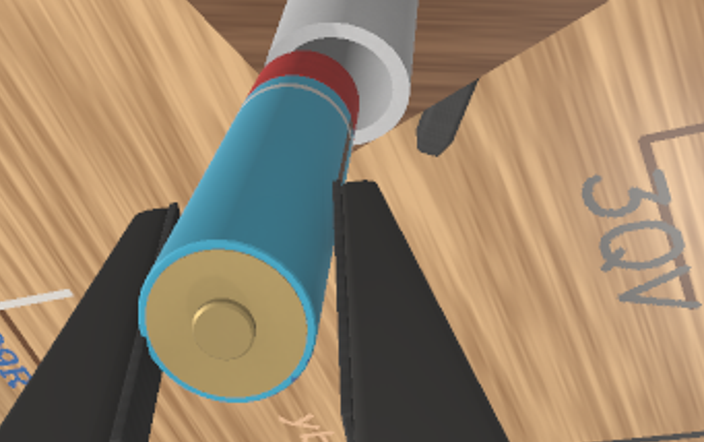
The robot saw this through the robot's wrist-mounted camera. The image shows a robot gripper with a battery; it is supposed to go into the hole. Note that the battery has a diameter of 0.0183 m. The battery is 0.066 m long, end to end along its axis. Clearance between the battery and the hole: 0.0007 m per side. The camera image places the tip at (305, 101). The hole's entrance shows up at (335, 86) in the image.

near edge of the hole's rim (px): (347, 39)
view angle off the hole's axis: 35 degrees
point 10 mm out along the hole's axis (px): (327, 121)
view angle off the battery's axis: 21 degrees
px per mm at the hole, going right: 5.8
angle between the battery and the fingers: 11 degrees
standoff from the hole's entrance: 3.5 mm
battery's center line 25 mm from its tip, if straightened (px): (279, 200)
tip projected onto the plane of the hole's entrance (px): (308, 89)
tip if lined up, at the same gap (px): (332, 98)
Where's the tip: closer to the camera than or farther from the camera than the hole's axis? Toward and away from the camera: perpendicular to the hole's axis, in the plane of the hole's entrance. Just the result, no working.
farther
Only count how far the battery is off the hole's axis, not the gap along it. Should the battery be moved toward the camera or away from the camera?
toward the camera
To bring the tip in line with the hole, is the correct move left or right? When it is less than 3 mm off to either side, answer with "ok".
right
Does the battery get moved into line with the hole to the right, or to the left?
right
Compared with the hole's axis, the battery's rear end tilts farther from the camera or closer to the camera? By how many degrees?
15 degrees closer
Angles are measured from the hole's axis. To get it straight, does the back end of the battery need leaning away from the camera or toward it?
Away from the camera
